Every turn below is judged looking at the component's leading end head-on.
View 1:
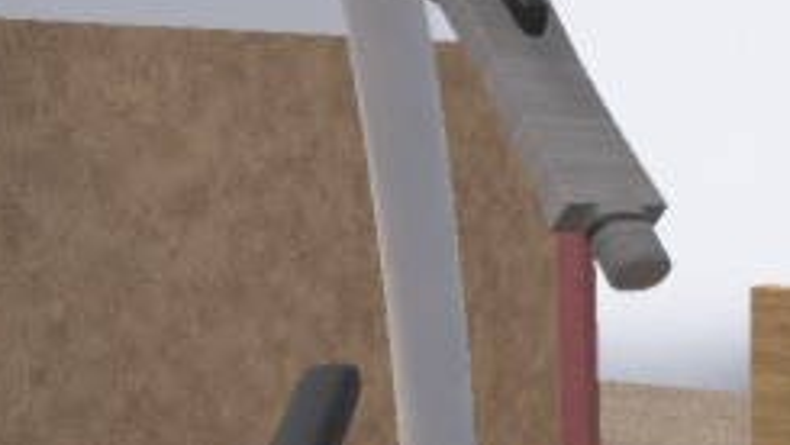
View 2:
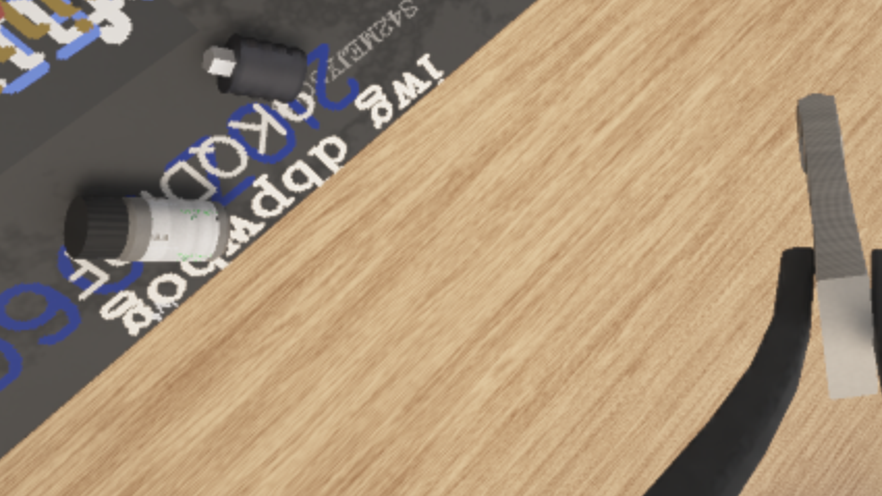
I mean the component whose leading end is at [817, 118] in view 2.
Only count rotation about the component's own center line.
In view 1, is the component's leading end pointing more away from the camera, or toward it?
Toward

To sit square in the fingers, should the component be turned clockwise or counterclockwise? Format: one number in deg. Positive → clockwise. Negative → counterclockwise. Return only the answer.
-6

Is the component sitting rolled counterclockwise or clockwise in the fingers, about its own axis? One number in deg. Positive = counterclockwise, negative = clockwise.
-6
